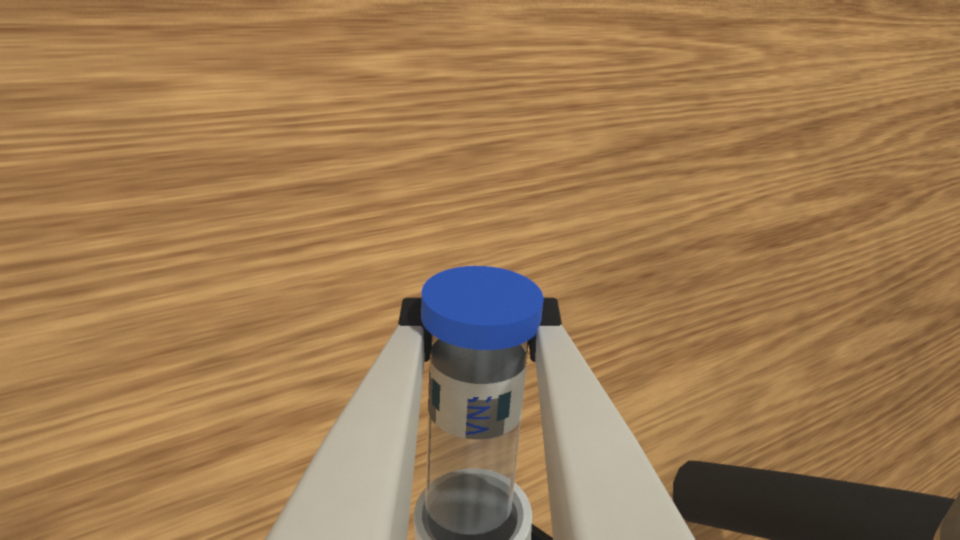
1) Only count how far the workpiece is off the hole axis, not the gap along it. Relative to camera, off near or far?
Far
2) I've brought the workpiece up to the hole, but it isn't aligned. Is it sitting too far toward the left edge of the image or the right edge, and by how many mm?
The left edge, 1.1 mm
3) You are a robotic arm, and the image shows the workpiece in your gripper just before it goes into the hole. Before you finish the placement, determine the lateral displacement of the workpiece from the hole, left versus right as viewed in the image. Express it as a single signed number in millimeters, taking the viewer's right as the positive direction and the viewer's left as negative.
-1.1 mm
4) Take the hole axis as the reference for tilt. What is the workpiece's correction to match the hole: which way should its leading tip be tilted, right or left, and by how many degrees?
Right, 3 degrees
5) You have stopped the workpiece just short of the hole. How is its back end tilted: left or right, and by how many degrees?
Right, 3°
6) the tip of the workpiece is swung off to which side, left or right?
left
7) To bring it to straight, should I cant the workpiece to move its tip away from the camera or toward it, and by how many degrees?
Tip away from the camera, 5°
